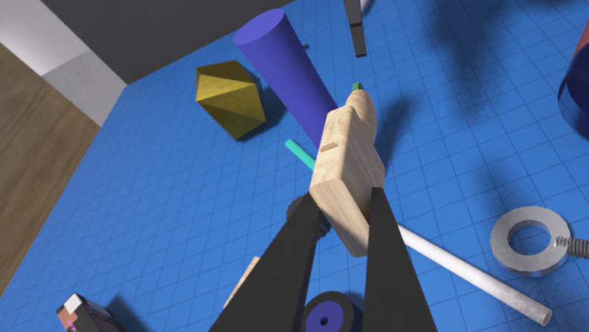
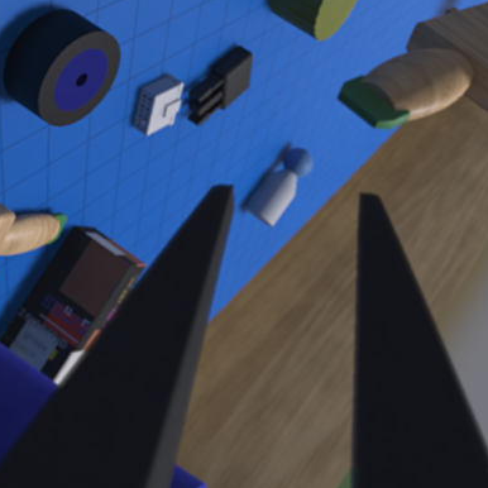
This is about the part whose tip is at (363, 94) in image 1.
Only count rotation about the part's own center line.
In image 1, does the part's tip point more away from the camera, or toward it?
away
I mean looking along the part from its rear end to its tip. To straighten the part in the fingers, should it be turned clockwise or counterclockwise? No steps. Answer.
clockwise
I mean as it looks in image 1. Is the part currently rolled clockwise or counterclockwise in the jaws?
counterclockwise
